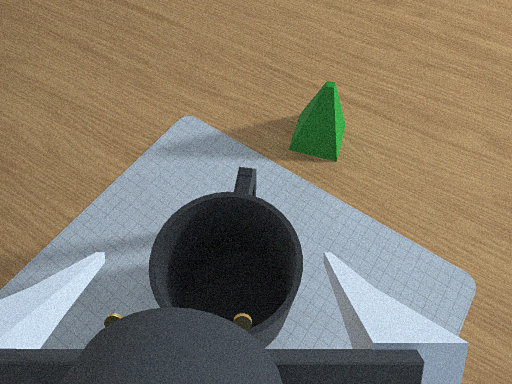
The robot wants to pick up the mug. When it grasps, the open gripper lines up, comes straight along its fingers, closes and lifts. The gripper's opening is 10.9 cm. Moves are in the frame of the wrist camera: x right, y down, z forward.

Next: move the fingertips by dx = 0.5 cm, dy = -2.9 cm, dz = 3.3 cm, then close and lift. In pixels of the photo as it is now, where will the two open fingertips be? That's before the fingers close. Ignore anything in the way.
(136, 197) and (321, 198)

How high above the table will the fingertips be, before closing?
10.4 cm

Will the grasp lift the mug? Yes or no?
No

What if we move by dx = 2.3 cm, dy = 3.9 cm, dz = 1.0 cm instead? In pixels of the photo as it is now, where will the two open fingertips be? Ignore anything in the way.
(155, 327) and (362, 327)

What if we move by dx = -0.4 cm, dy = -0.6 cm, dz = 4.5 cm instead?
(128, 234) and (303, 234)

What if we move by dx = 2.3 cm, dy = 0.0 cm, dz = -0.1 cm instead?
(150, 256) and (370, 257)

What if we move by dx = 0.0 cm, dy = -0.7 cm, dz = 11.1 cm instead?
(163, 223) and (297, 223)
